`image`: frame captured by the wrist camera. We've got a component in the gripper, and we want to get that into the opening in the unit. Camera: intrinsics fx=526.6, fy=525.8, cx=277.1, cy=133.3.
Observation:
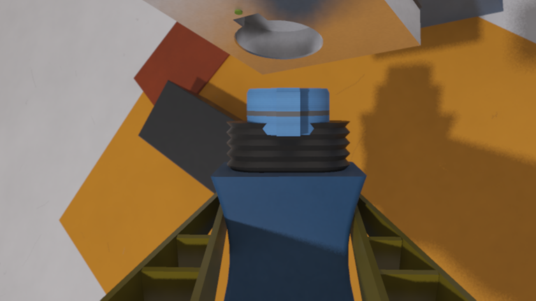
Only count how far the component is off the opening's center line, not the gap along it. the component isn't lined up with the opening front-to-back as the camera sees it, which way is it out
back, away from the camera
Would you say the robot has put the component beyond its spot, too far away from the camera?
Yes
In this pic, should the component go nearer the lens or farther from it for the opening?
Nearer
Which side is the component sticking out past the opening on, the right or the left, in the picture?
right
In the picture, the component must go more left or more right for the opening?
More left
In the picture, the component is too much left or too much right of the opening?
Too much right
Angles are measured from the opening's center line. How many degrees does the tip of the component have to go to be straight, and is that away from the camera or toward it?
19°, away from the camera
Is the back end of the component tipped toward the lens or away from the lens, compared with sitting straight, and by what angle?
Away from the lens, 19°
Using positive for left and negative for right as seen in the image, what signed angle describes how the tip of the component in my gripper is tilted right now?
3°
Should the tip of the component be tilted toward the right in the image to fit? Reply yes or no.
yes
